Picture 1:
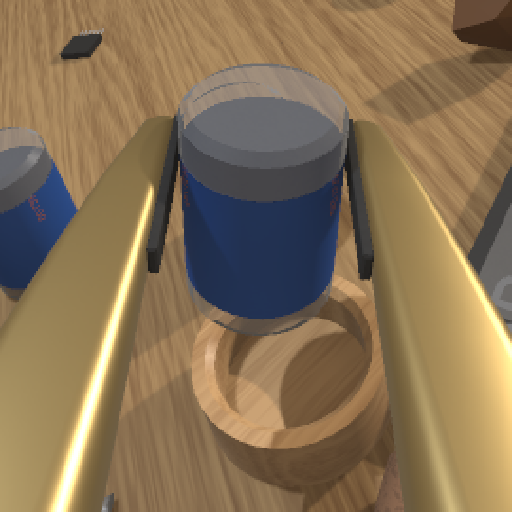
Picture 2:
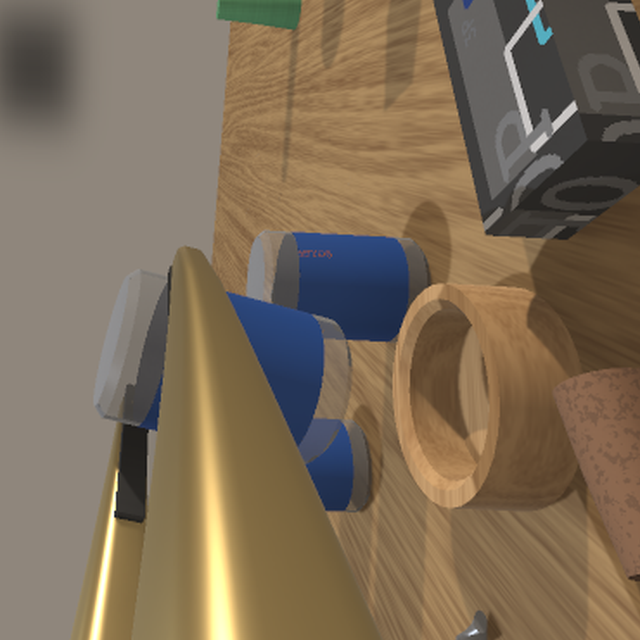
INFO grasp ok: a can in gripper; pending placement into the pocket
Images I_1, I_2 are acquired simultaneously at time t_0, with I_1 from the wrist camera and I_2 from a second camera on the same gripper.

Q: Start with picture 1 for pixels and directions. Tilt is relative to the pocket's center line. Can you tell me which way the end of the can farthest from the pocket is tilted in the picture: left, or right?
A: Right

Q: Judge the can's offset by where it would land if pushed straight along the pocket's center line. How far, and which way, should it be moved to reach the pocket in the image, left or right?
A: 1 mm right
